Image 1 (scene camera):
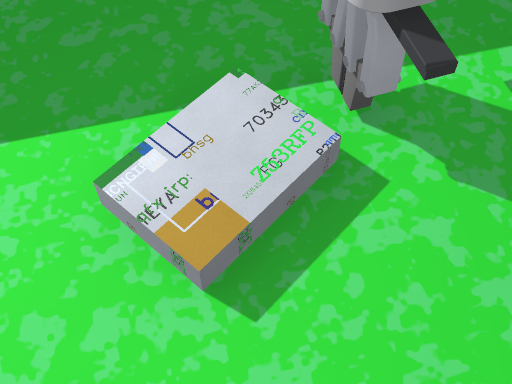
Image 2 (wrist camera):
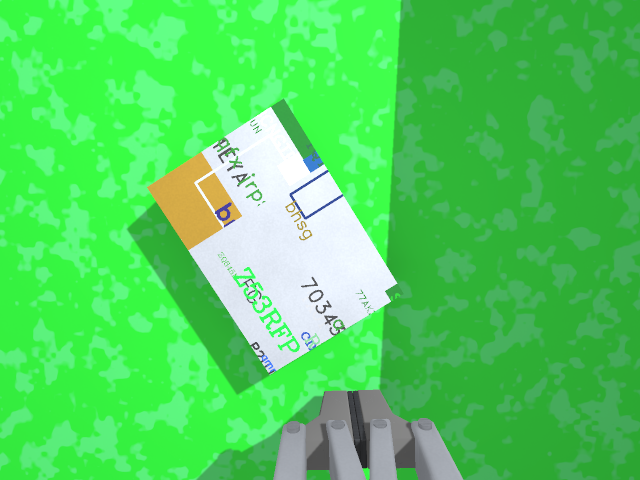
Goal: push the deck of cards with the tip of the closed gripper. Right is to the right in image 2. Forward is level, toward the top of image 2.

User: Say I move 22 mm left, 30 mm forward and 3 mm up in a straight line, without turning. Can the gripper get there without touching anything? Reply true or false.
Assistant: false
